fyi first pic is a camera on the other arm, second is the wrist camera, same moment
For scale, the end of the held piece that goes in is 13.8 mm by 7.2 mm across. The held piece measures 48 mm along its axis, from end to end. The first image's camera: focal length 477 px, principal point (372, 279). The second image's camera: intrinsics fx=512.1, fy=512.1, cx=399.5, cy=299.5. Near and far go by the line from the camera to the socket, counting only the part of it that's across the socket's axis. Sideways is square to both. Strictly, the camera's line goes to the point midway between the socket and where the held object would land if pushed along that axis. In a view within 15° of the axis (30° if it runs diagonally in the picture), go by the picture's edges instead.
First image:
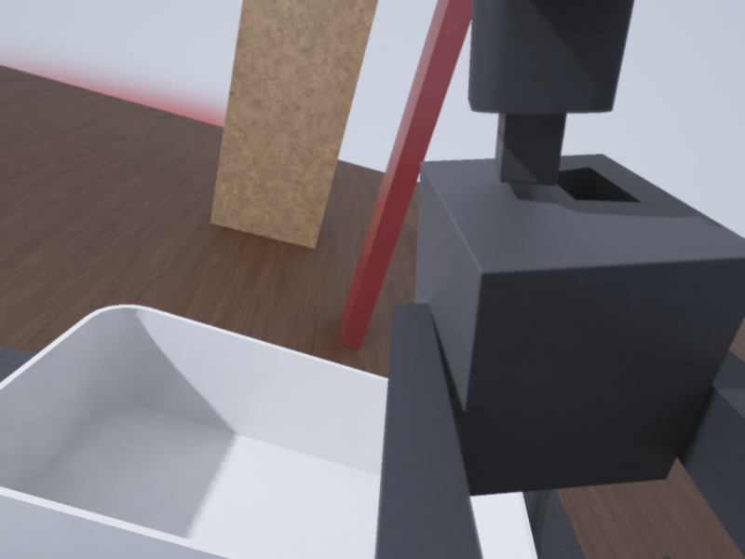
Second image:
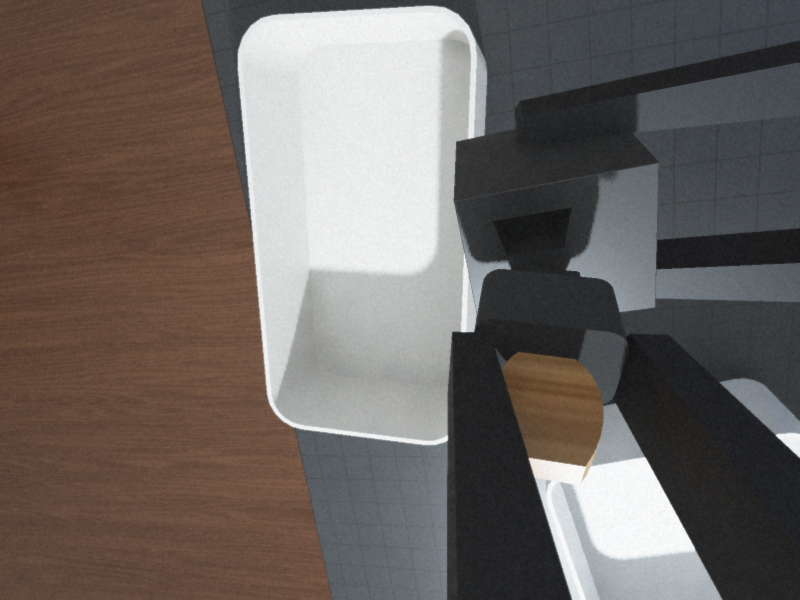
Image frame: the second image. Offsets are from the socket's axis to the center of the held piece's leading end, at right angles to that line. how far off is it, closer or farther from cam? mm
farther, 10.5 mm

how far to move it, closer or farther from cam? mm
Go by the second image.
closer, 10.5 mm

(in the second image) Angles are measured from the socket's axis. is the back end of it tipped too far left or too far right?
left

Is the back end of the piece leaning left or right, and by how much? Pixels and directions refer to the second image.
Left, 6°

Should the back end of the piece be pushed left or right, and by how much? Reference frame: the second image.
Right, 6°

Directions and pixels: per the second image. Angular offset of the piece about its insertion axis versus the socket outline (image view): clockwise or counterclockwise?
clockwise
